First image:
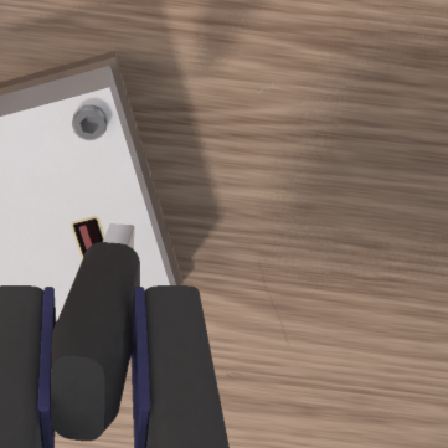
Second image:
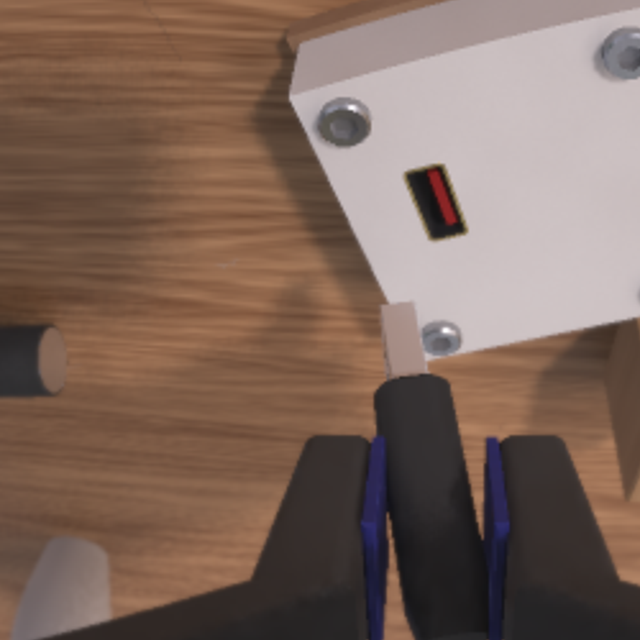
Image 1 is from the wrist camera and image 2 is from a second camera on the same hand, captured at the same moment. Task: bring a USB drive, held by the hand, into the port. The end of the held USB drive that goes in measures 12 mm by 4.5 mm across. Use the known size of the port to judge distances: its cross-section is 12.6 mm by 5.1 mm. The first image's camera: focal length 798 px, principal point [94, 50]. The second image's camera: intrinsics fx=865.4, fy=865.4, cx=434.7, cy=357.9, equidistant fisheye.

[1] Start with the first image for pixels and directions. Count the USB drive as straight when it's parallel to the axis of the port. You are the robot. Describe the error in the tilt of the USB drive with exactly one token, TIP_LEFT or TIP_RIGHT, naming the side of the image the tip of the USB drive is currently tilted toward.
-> TIP_RIGHT
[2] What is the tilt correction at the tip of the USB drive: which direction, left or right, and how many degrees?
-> Left, 8°
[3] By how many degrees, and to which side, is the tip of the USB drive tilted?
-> 8° to the right
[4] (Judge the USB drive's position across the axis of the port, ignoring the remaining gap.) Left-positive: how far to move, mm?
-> 5.3 mm
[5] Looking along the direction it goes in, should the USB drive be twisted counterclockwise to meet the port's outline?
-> Yes.
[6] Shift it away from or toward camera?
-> Away
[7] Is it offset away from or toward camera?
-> Toward
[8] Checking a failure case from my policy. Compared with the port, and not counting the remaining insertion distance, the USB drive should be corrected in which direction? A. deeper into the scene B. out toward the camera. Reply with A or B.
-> A
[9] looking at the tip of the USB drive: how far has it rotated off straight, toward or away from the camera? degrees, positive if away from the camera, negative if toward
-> +6°
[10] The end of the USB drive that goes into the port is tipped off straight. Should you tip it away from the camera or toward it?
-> toward
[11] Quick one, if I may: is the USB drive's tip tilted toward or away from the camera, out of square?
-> Away
